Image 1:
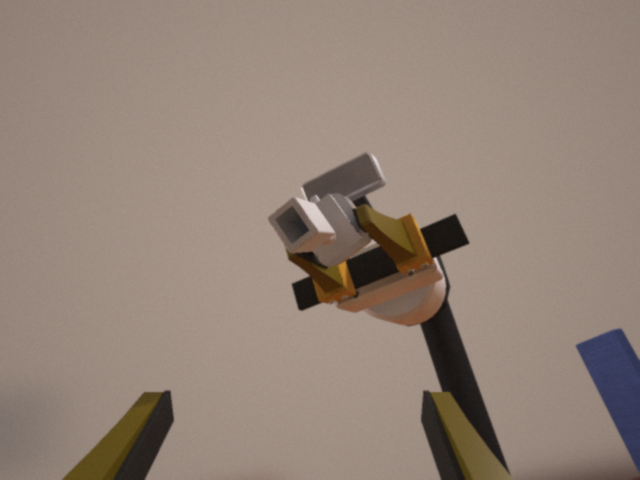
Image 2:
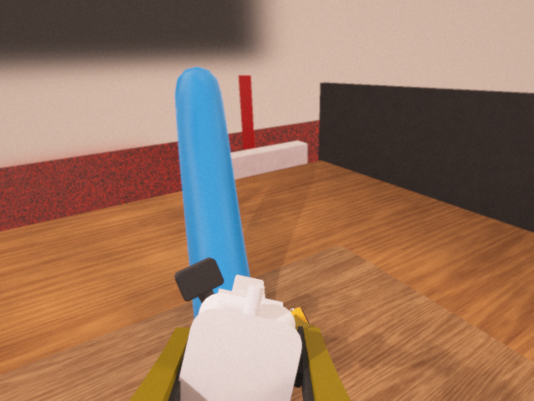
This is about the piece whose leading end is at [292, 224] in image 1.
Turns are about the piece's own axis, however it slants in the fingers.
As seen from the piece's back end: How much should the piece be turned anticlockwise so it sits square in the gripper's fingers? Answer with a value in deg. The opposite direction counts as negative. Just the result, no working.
13
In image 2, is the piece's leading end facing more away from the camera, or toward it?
Away
